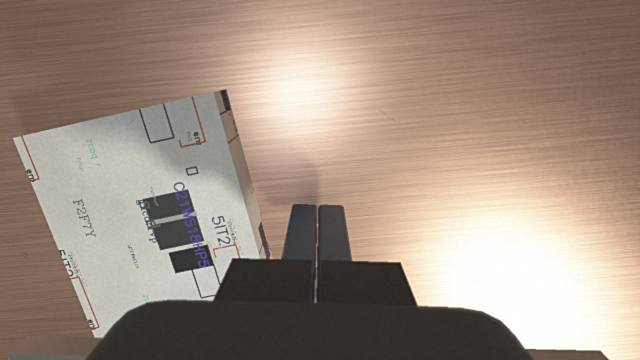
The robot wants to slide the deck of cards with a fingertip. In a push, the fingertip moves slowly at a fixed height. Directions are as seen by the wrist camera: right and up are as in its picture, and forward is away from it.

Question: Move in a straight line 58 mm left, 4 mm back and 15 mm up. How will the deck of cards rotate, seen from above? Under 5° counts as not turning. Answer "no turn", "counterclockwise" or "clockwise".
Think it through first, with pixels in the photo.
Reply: The push goes from (317, 223) to (151, 181).
In the photo, it goes mostly left.
The center of mass is at (167, 238). Projected to the push's height, it's at (163, 243).
The push's line passes above the center of mass.
Pushing left, above the center of mass, turns it counterclockwise.
Answer: counterclockwise
